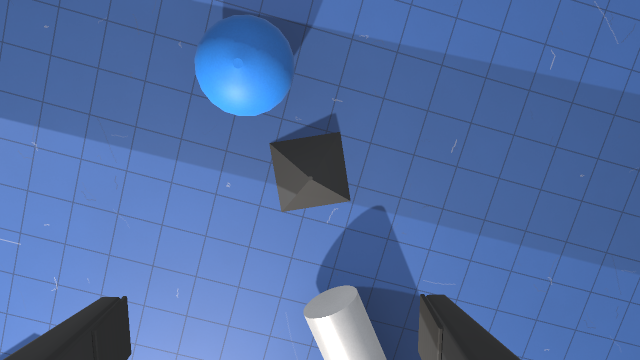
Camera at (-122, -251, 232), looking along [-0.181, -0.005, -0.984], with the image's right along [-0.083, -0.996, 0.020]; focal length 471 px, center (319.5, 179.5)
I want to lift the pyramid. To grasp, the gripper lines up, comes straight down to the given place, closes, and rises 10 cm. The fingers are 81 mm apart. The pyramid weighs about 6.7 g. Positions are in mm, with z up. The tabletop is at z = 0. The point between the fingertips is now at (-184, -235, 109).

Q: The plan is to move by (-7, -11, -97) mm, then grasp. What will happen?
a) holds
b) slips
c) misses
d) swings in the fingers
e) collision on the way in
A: c

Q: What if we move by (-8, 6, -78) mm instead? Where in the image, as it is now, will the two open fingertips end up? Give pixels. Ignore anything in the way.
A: (185, 257) and (366, 256)
